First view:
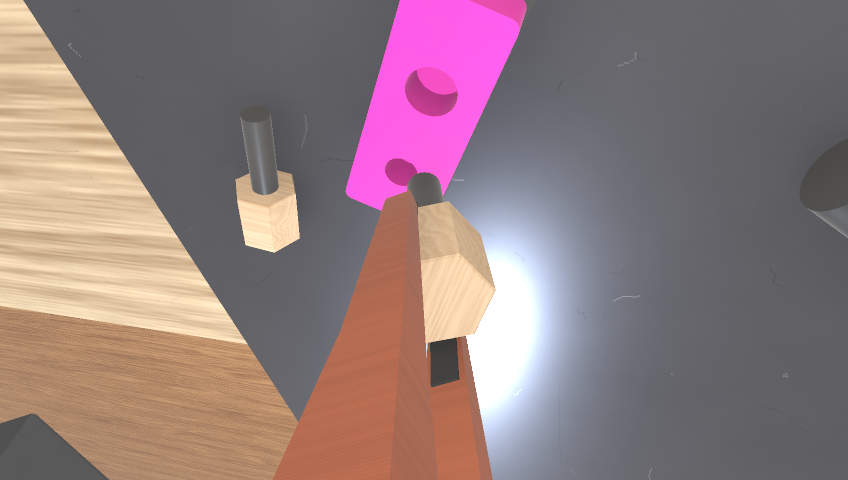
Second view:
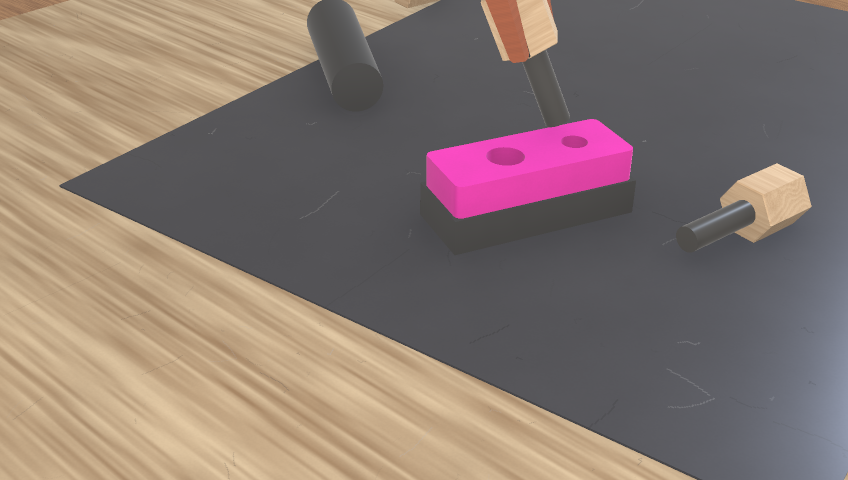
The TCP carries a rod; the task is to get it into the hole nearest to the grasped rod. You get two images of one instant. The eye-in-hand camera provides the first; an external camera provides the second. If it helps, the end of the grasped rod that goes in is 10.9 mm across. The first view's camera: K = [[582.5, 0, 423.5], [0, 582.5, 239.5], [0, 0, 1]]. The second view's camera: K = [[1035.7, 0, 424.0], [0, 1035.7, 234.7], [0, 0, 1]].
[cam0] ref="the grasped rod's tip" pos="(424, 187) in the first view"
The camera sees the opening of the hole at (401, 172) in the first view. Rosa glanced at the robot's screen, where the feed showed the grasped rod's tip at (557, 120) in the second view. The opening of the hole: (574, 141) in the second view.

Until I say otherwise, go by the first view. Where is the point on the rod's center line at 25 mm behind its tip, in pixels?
(428, 225)
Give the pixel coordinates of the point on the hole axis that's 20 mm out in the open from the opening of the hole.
(382, 211)
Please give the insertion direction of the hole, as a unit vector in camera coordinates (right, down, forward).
[0.25, -0.67, 0.69]
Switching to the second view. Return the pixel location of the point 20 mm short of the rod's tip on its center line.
(542, 78)
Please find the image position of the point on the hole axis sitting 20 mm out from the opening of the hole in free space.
(578, 97)
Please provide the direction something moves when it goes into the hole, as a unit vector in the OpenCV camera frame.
[-0.01, 0.84, 0.54]
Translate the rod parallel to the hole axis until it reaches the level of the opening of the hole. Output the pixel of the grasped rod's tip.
(556, 134)
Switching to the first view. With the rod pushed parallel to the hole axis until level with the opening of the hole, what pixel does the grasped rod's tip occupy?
(429, 175)
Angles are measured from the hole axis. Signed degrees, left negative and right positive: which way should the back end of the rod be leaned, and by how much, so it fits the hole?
-11.5°
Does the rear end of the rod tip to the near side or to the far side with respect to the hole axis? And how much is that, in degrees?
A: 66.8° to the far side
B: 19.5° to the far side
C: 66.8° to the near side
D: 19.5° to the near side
D
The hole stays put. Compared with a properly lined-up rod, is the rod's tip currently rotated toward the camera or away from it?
The tip is rotated 19.5° away from the camera.
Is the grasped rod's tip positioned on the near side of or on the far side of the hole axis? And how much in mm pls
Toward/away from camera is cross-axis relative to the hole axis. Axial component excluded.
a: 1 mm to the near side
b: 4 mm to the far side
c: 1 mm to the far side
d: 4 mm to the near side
d
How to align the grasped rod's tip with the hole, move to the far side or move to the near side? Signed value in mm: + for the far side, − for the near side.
4
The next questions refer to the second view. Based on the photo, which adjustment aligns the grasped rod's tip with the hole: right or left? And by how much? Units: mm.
8 mm right
